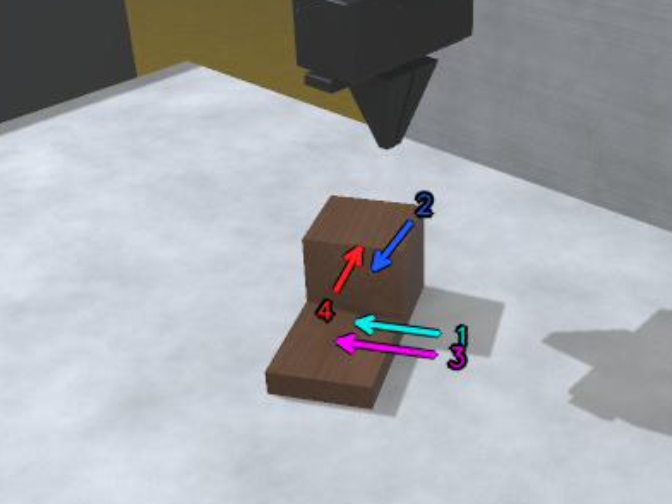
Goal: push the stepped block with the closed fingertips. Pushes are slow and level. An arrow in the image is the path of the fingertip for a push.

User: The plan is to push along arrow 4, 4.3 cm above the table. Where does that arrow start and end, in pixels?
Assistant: From [336, 289] to [359, 248]

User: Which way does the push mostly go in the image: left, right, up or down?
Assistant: up

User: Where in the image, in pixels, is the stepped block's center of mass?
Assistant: [359, 284]

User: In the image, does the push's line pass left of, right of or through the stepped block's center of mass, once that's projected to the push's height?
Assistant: Through it

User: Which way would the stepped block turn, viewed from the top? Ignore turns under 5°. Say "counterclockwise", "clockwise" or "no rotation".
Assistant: no rotation
